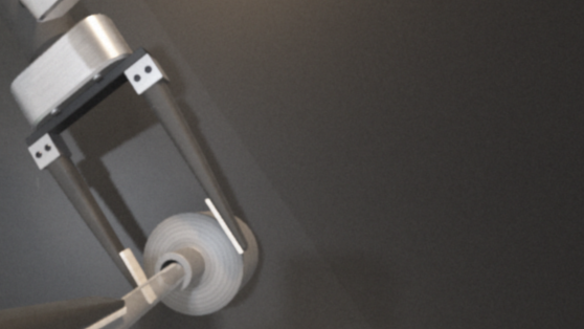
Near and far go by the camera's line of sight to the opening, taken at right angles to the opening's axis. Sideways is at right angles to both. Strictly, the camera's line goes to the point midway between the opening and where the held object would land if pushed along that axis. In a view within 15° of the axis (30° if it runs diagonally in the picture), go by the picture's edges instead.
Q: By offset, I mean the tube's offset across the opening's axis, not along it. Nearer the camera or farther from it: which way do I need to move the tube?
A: Farther from it.
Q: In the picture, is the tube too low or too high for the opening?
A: It's too low in the picture.
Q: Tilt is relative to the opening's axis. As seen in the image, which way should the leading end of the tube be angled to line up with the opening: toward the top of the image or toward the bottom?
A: bottom
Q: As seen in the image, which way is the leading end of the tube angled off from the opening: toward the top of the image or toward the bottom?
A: top
